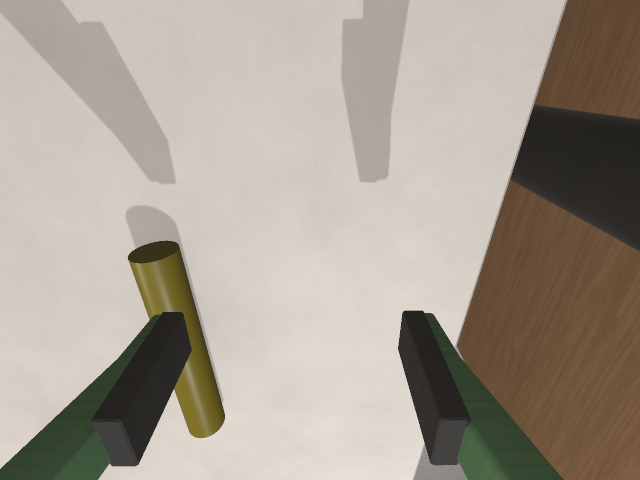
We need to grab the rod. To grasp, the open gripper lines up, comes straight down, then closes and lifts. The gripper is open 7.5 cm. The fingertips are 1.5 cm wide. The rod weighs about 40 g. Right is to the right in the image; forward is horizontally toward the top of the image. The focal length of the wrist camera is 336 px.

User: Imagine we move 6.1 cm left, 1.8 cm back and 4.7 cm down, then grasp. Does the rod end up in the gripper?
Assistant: Yes.

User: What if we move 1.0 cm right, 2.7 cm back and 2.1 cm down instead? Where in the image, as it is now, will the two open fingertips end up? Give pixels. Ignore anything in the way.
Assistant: (236, 346) and (405, 345)

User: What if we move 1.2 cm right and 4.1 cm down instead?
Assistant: (244, 271) and (406, 270)

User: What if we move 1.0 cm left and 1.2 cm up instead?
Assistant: (145, 356) and (377, 355)

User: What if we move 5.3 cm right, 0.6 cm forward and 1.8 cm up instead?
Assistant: (340, 358) and (592, 357)

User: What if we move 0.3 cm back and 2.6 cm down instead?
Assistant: (210, 295) and (386, 294)

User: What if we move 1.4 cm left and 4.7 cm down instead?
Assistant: (194, 264) and (350, 263)

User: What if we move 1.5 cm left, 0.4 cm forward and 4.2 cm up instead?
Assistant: (58, 441) and (375, 440)
